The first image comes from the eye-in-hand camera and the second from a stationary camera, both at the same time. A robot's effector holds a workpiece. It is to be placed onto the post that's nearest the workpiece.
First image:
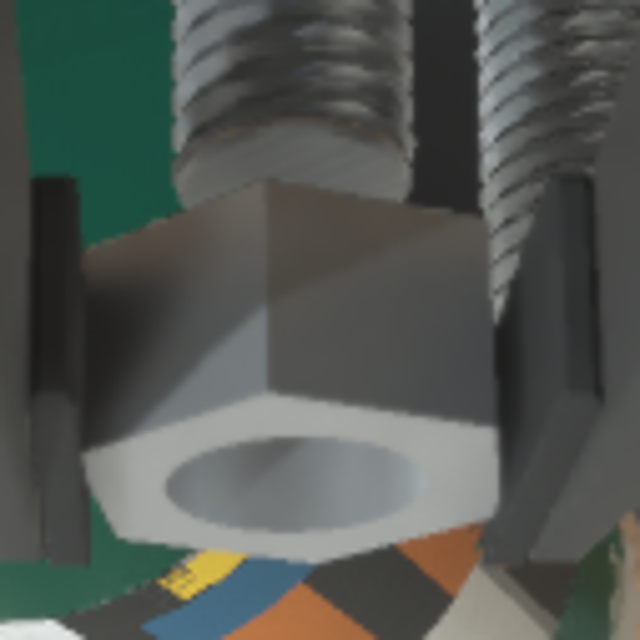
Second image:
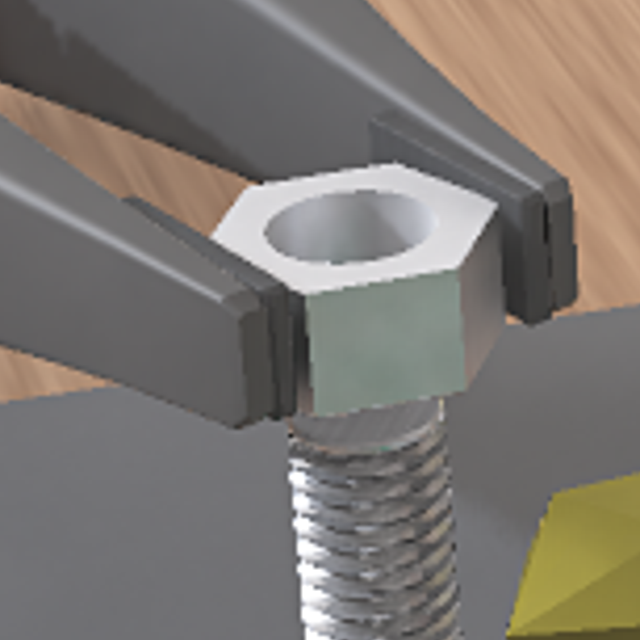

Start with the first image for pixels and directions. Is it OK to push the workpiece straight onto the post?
Yes. It's lined up and straight, so push it straight on.
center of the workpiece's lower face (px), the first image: (292, 287)
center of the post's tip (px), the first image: (294, 192)
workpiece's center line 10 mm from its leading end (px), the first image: (294, 483)
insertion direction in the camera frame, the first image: [0.00, -0.98, 0.20]
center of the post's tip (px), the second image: (365, 409)
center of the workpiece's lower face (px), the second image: (360, 351)
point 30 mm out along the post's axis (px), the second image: (336, 38)
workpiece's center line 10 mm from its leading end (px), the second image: (351, 229)
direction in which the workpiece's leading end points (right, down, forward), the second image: [-0.02, 0.92, 0.40]
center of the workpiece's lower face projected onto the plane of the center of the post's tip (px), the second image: (365, 410)
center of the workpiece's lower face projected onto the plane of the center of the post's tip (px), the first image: (290, 194)
